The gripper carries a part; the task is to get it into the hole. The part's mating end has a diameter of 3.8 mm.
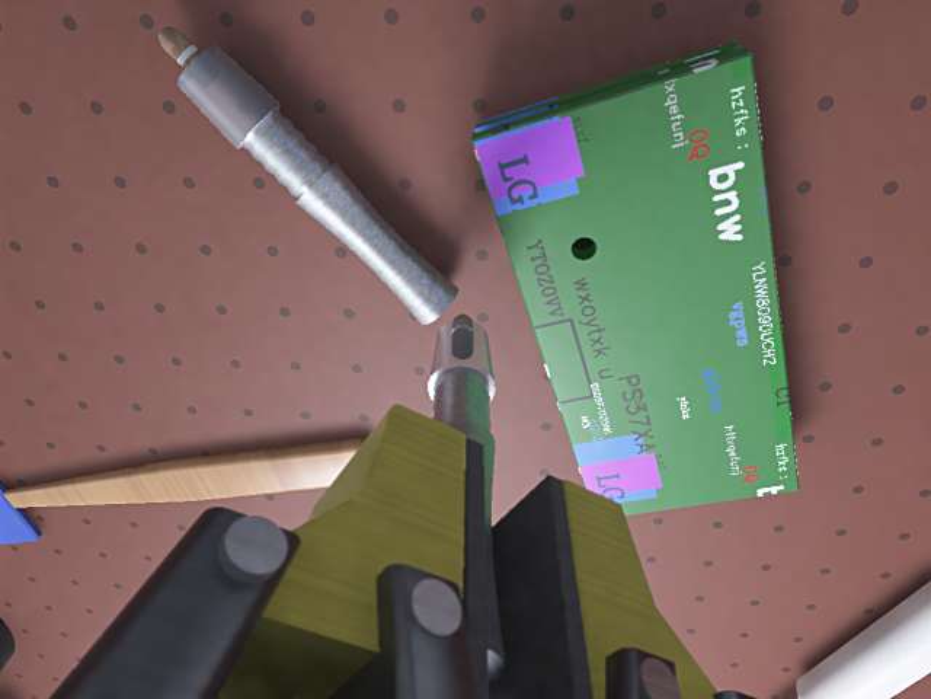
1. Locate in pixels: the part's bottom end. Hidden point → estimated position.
(462, 319)
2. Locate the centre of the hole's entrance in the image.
(583, 248)
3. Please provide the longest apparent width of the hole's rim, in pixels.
26 px
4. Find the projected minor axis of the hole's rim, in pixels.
23 px
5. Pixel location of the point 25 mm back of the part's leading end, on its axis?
(461, 411)
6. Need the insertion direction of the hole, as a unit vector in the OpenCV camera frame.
[0.11, -0.53, 0.84]
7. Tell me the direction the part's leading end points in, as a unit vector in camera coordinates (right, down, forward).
[0.01, -0.57, 0.82]
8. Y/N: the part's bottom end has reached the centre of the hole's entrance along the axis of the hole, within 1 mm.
Yes
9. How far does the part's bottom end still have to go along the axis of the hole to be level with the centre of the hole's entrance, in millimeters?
0.3 mm
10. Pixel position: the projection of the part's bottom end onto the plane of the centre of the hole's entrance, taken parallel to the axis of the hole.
(462, 318)
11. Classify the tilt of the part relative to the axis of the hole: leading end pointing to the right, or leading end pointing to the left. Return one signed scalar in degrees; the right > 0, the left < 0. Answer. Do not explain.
-6
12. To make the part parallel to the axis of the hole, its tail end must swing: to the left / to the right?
Left
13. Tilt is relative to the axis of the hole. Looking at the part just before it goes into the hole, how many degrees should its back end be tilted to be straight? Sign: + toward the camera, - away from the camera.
+3°
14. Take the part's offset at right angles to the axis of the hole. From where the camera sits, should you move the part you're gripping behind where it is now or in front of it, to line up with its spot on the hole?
In front
